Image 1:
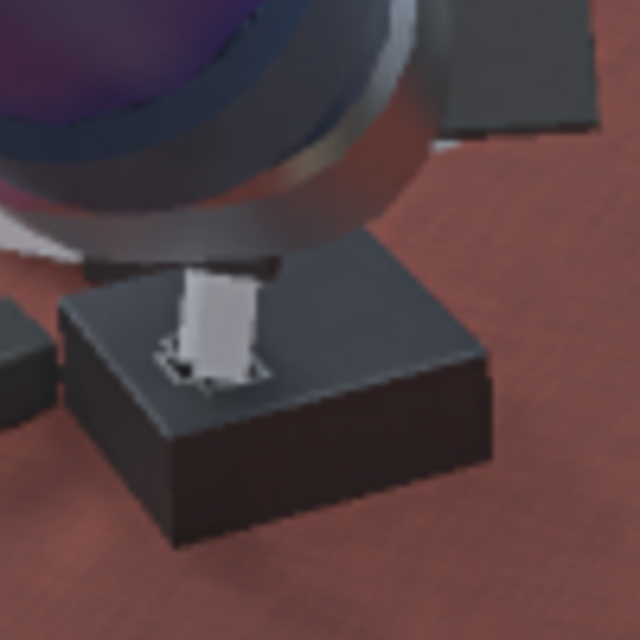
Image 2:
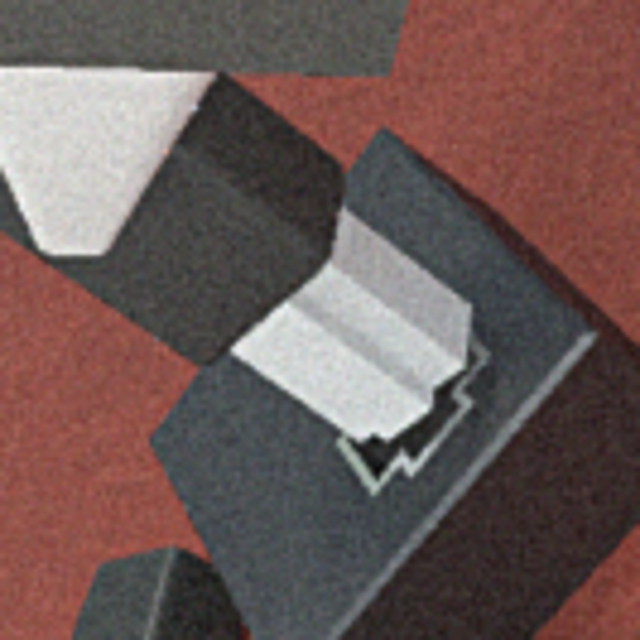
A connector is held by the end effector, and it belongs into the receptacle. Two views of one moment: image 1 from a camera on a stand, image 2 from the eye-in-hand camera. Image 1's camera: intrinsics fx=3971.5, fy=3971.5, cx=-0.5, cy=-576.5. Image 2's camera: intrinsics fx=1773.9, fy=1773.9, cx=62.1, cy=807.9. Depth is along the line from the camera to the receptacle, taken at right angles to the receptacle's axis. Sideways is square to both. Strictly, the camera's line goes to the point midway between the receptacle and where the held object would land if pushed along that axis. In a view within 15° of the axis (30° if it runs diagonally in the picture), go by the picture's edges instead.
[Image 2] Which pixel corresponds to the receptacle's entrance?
[410, 400]
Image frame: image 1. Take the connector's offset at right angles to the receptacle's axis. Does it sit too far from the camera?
No.
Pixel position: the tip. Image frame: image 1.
[222, 358]
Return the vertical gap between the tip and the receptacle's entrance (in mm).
1 mm
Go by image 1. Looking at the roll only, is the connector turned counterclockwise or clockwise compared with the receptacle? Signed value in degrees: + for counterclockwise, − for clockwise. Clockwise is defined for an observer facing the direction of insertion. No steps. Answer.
-28
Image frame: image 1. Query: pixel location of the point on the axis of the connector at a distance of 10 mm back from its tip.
[230, 285]
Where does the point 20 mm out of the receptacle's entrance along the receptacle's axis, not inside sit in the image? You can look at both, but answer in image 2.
[224, 281]
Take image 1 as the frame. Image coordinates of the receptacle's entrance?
[215, 358]
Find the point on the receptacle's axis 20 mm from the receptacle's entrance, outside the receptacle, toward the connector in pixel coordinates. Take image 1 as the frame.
[208, 215]
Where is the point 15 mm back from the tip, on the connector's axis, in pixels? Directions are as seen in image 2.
[274, 272]
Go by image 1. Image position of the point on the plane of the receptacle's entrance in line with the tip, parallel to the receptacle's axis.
[222, 364]
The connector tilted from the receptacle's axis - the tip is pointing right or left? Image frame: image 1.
left
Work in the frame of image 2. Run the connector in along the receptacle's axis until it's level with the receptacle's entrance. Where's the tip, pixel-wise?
[424, 381]
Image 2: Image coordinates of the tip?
[416, 376]
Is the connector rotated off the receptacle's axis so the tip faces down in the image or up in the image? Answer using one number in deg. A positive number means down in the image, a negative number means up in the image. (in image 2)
3
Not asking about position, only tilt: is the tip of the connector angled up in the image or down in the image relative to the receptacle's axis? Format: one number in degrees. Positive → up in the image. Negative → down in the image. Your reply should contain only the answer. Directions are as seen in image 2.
-3
